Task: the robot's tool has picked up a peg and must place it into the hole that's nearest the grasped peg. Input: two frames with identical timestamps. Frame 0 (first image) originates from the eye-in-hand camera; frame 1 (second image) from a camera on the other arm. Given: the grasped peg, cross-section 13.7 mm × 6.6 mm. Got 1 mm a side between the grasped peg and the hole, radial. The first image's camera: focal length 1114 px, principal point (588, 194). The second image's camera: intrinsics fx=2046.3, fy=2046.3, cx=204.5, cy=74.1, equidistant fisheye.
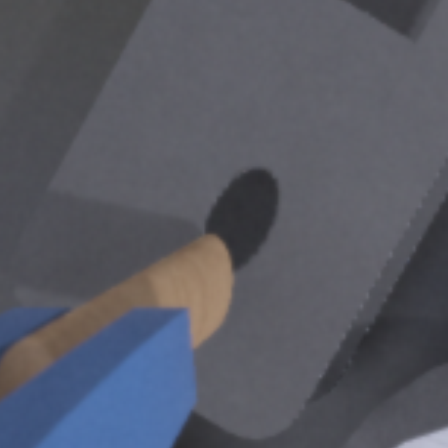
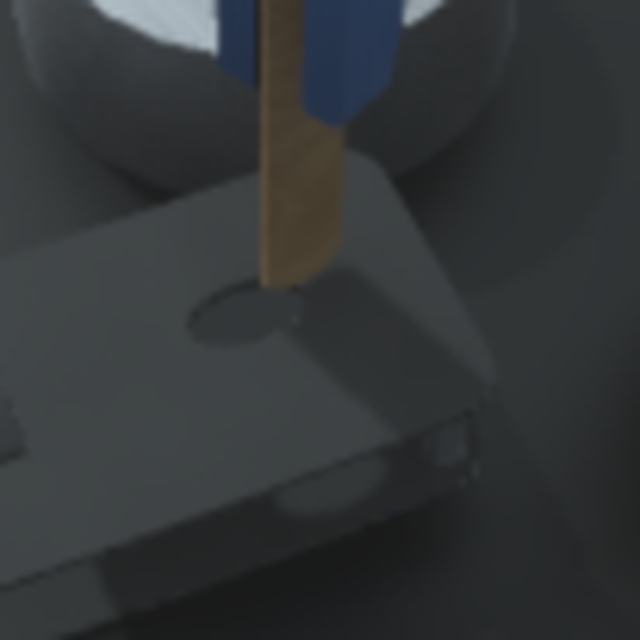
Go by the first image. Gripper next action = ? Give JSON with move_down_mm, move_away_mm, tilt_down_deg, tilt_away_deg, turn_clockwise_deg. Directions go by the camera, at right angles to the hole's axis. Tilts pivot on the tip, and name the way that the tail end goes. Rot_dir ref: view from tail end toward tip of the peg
{"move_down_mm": -7.1, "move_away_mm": -4.7, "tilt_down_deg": -6, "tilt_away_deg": 2, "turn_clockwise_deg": 23}

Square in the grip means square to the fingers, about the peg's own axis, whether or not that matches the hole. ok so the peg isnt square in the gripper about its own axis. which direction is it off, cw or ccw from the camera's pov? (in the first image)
cw

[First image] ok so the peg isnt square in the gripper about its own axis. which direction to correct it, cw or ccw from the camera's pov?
ccw
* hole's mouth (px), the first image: (237, 220)
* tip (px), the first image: (206, 285)
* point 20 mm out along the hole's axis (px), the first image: (176, 234)
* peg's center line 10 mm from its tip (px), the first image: (181, 303)
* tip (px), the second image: (301, 257)
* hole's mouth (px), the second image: (247, 311)
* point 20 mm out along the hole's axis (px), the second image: (247, 220)
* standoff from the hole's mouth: 5.0 mm
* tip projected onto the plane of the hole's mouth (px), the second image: (300, 279)
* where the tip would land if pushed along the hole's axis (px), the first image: (220, 280)

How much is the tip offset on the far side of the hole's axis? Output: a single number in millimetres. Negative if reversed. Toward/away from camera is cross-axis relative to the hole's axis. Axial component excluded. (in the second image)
5.2

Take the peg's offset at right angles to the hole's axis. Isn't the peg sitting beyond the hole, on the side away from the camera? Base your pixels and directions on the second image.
Yes
